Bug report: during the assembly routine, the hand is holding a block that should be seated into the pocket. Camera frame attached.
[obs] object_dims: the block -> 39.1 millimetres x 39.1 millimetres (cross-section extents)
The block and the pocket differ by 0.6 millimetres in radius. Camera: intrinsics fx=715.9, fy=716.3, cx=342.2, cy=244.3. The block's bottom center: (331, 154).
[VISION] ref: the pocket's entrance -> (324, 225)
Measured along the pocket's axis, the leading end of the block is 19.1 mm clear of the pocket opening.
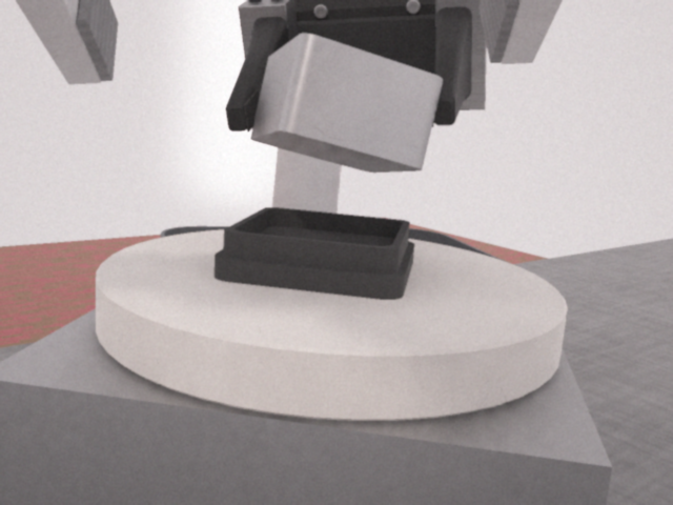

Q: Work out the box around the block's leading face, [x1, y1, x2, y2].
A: [247, 130, 426, 173]
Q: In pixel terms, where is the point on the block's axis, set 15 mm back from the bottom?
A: (344, 100)
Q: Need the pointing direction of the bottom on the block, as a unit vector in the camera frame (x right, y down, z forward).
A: [-0.23, 0.97, 0.00]
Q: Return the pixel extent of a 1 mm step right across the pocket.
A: 3.7
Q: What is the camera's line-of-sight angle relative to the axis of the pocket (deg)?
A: 80°
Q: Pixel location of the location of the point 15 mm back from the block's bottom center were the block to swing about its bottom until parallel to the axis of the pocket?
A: (335, 97)
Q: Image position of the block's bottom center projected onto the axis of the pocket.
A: (329, 155)
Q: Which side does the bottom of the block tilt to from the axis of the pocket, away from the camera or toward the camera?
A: toward
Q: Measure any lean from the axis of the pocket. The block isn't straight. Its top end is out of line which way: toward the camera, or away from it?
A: away
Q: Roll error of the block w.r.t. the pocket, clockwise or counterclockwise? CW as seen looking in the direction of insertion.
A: counterclockwise
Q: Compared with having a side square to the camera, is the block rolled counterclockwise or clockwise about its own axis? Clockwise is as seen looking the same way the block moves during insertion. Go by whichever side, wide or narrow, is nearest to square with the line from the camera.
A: counterclockwise
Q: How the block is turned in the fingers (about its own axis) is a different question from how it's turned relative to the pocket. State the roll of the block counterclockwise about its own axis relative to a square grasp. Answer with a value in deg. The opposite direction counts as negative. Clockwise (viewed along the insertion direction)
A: 28
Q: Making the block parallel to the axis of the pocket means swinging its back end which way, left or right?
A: left
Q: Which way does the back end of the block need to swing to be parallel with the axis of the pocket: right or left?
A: left
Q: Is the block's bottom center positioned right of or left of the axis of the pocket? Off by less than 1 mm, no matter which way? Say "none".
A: none
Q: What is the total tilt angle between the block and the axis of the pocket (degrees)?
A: 14°
